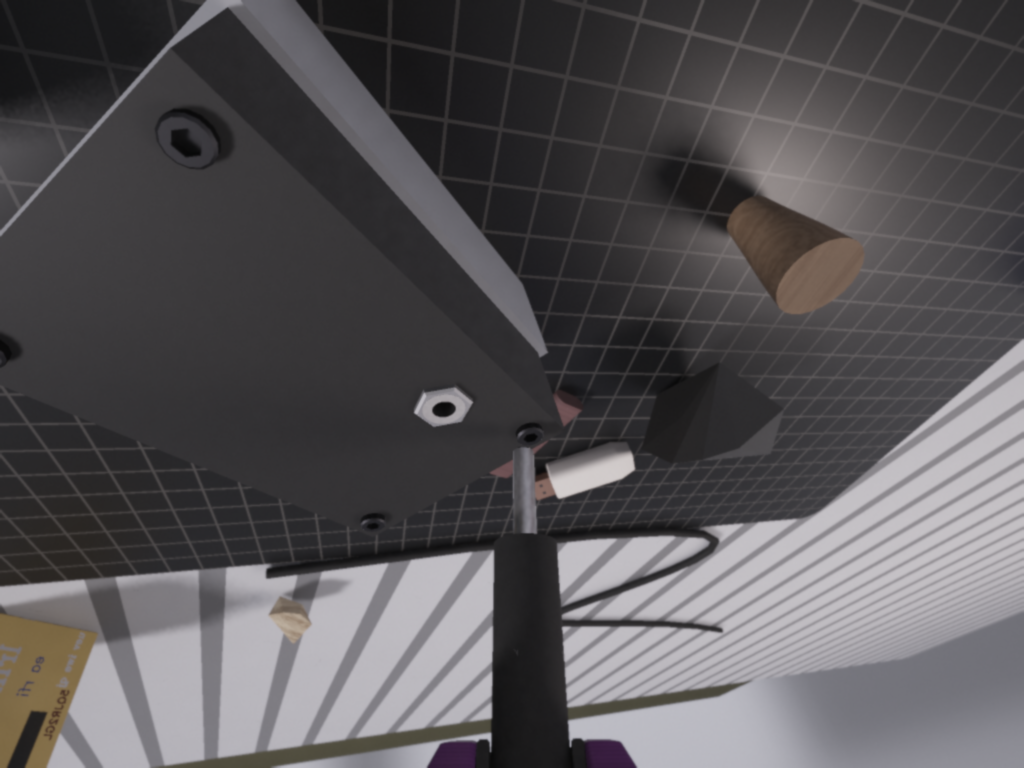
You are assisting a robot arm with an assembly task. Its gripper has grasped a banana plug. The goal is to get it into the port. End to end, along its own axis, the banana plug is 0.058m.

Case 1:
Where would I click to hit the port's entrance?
[444, 409]
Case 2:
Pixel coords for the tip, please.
[523, 449]
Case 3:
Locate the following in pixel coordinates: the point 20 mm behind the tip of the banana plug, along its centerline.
[525, 555]
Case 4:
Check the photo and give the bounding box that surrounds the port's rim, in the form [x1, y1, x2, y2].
[431, 401, 456, 417]
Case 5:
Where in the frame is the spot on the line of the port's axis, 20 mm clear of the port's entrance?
[456, 510]
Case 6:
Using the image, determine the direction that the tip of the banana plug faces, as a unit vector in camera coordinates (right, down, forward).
[-0.01, -0.81, 0.59]
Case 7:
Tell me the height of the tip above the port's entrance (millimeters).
2.7
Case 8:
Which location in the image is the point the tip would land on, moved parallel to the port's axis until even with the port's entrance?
[520, 438]
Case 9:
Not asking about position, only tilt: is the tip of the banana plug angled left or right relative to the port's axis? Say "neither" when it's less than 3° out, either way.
Right
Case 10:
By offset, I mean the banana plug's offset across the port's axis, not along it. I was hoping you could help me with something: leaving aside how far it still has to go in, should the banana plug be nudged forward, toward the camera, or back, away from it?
forward
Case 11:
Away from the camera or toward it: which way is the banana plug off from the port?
away
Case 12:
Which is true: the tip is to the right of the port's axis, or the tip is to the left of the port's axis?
Right
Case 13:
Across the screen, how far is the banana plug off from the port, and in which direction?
12.7 mm to the right
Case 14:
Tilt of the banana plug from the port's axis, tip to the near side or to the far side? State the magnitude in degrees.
7.4° to the near side
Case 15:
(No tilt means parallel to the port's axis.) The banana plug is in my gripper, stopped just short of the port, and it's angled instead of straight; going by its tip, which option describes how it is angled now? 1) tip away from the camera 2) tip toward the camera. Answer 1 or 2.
2
